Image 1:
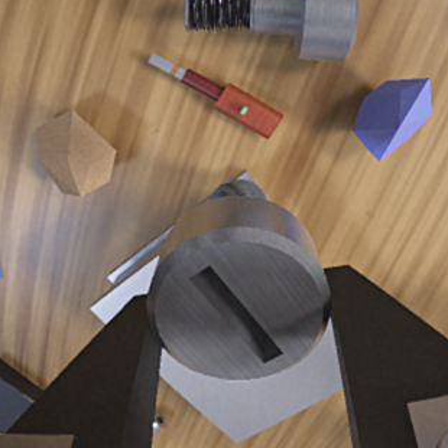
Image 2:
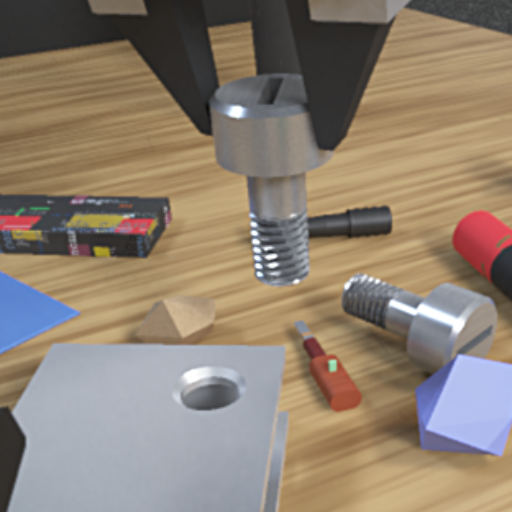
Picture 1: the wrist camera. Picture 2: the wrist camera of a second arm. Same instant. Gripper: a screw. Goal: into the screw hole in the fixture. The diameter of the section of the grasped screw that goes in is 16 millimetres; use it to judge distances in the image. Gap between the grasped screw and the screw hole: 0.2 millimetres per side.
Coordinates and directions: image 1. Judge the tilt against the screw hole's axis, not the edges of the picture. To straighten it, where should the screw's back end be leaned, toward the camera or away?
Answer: It should be leaned toward the camera.
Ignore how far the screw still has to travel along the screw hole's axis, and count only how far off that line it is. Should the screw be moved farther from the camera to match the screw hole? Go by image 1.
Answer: Yes
